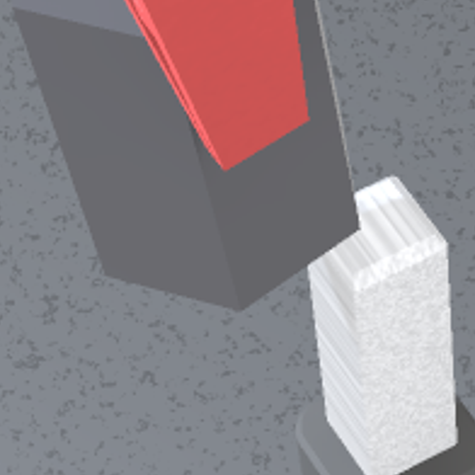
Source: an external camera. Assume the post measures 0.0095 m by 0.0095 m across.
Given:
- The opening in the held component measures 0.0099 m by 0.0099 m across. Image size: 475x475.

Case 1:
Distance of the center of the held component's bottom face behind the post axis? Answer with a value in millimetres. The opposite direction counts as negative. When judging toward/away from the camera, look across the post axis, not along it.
-6
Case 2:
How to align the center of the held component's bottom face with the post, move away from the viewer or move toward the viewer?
away
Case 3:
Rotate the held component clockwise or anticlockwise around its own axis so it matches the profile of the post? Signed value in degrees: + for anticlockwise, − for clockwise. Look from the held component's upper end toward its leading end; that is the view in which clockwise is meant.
22
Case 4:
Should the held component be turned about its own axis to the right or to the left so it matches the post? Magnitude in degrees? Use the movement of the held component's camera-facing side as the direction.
22° right
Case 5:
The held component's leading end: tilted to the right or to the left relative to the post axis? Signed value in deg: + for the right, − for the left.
4
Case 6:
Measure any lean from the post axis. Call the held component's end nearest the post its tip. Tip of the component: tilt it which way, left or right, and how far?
4° to the left
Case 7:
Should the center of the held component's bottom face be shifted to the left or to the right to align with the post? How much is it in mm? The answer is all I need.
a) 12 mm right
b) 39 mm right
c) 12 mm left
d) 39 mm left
a
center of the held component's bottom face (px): (225, 197)
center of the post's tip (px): (373, 224)
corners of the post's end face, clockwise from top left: (311, 213), (390, 175), (436, 236), (356, 275)
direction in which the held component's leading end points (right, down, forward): [0.11, 0.51, 0.85]
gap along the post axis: 12 mm
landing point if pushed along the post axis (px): (240, 292)
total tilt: 4°
